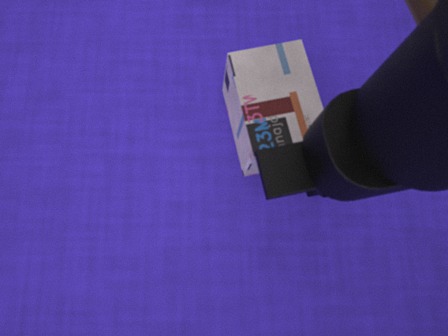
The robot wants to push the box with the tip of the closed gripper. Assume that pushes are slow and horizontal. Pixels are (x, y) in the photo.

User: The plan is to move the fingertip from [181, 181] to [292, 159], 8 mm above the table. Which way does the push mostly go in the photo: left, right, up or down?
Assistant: right

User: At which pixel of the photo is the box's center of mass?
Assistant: [270, 112]

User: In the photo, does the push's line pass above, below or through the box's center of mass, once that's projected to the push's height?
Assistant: Below it

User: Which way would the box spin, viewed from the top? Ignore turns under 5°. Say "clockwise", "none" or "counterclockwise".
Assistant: counterclockwise
